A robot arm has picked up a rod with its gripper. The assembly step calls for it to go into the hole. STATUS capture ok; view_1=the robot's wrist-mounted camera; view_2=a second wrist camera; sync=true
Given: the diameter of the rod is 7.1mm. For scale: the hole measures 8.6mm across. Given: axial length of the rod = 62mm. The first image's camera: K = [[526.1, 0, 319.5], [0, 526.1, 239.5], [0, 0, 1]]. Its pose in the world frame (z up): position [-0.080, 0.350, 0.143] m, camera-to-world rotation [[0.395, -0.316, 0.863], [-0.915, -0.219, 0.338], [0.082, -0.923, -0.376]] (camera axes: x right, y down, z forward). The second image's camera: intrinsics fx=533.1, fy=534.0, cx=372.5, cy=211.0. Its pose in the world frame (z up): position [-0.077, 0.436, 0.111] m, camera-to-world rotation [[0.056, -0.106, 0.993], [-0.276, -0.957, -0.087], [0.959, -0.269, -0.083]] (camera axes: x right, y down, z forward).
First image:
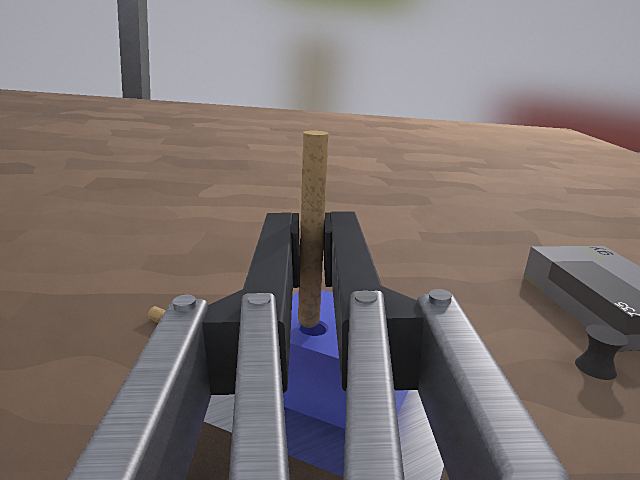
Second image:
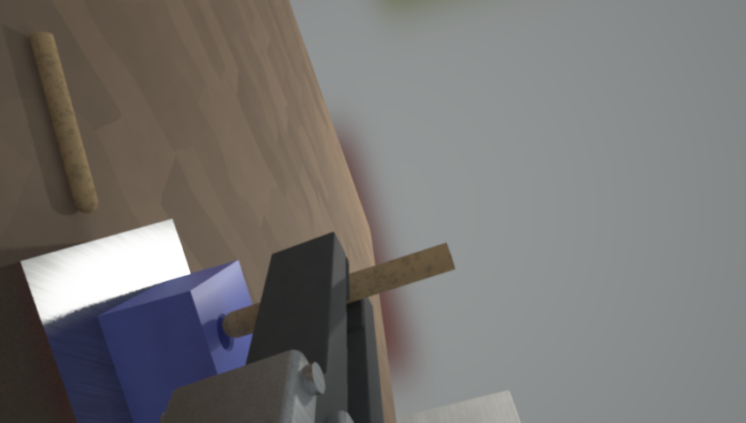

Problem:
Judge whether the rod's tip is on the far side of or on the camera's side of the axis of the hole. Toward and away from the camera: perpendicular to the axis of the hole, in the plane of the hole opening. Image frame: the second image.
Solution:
Camera's side
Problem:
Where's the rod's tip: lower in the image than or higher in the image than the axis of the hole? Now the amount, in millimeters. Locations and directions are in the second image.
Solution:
Higher, 1.2 mm
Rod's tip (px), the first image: (308, 326)
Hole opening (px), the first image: (312, 327)
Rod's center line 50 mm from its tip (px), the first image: (314, 175)
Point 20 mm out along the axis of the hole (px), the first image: (318, 271)
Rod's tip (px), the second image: (224, 328)
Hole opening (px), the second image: (225, 332)
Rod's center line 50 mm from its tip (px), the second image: (405, 270)
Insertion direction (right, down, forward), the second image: [-0.96, 0.27, 0.08]
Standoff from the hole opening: 0.2 mm
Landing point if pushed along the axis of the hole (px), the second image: (223, 328)
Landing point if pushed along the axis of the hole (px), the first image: (308, 326)
